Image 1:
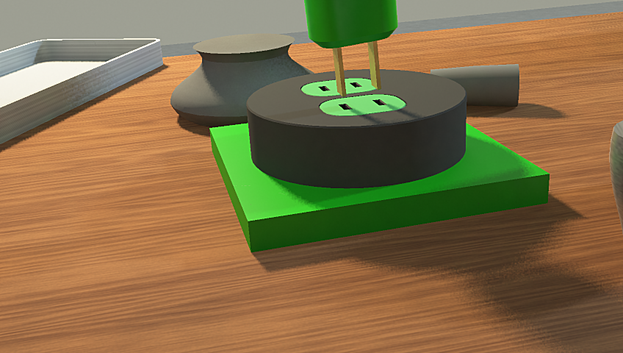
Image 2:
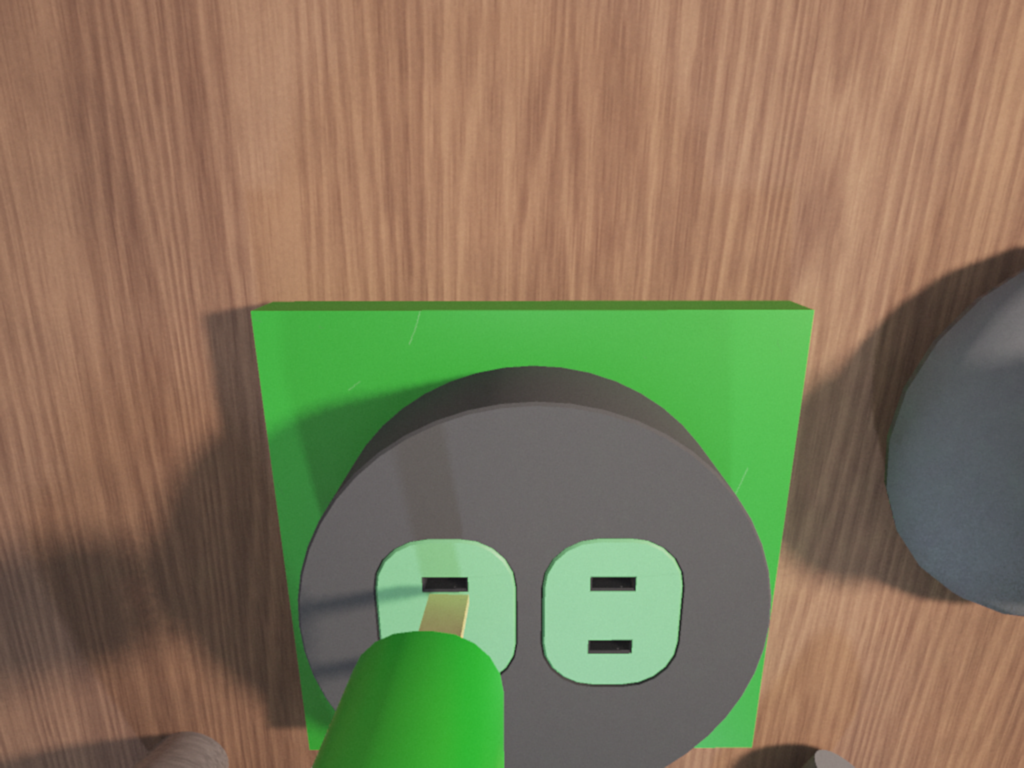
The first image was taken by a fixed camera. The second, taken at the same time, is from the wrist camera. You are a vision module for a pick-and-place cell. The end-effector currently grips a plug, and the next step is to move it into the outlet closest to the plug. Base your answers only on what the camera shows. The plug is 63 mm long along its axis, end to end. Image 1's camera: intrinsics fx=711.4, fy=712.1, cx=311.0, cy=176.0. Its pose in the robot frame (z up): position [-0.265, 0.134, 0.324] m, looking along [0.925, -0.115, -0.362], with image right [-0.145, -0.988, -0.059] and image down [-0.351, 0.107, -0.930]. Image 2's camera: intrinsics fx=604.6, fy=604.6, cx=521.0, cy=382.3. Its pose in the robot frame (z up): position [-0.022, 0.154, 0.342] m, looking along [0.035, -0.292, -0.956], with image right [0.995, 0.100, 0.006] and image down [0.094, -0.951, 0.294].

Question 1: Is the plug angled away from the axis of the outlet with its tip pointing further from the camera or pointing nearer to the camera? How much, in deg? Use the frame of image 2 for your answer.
Further, 4°
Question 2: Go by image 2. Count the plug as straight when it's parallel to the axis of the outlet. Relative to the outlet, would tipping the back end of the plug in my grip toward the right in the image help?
Yes
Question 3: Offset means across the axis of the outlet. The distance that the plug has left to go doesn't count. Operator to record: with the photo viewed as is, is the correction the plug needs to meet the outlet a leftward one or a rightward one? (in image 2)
Leftward
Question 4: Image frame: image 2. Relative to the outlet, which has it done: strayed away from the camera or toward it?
toward
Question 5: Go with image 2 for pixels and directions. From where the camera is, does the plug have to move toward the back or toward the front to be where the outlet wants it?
back
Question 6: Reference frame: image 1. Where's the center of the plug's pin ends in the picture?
[359, 91]
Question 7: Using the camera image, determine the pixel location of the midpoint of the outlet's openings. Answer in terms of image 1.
[362, 104]
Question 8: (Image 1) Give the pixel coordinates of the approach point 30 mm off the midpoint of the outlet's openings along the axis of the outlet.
[359, 18]
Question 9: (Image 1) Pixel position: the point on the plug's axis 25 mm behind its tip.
[352, 19]
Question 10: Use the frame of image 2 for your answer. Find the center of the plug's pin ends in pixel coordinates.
[450, 632]
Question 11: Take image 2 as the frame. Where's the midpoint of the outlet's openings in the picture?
[446, 616]
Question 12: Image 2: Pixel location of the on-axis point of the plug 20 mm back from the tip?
[429, 728]
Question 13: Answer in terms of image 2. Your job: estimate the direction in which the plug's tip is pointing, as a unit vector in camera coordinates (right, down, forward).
[0.02, -0.22, 0.97]
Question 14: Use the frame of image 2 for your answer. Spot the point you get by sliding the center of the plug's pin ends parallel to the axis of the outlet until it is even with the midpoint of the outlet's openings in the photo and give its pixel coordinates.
[453, 613]
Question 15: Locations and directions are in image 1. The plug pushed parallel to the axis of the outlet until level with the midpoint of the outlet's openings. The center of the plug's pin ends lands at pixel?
[359, 103]
